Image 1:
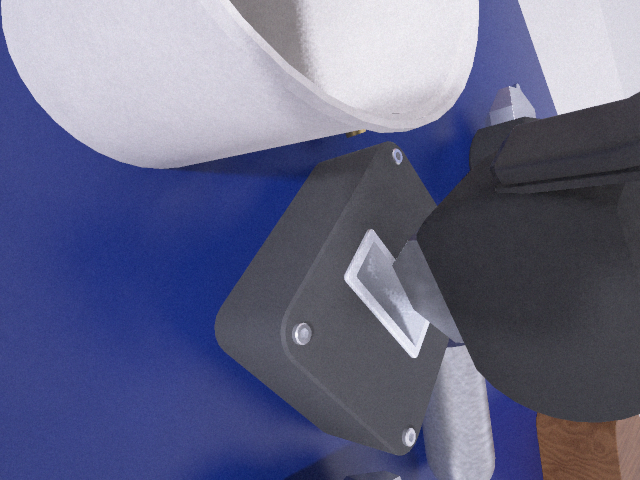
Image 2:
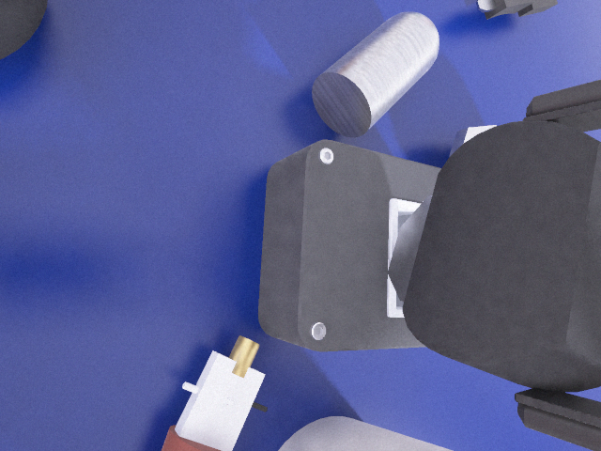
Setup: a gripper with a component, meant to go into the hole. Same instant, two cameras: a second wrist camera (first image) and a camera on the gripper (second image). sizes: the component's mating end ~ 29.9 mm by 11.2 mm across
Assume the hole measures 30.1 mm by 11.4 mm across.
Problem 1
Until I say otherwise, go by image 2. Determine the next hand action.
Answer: Swing the component's tail end 3° toward the top of the picture, pivoting on its leading end. Turn it 16° anticlockwise, as seen from its tail end. Shift the component 2 mm toward the bottom of the picture and 5 mm away from the viewer. Then push it straight in.
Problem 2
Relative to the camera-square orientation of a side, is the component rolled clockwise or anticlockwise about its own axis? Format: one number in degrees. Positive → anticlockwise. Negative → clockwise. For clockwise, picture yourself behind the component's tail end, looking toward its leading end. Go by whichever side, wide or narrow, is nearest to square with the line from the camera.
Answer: -20
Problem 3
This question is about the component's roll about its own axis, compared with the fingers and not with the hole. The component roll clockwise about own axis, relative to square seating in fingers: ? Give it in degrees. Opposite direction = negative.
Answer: 16
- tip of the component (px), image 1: (407, 282)
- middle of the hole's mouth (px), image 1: (395, 296)
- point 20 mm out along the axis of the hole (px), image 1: (468, 295)
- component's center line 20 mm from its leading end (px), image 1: (477, 278)
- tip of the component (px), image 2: (400, 253)
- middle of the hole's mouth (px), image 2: (411, 258)
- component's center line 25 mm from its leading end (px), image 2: (475, 255)
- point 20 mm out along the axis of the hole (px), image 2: (467, 256)
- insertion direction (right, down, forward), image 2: [-0.50, 0.09, 0.86]
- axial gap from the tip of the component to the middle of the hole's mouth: 1 mm
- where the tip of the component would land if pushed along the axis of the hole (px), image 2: (397, 253)
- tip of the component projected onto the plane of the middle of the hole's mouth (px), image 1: (404, 282)
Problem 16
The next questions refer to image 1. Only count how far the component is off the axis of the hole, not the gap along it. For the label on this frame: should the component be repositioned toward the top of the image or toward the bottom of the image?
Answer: Bottom
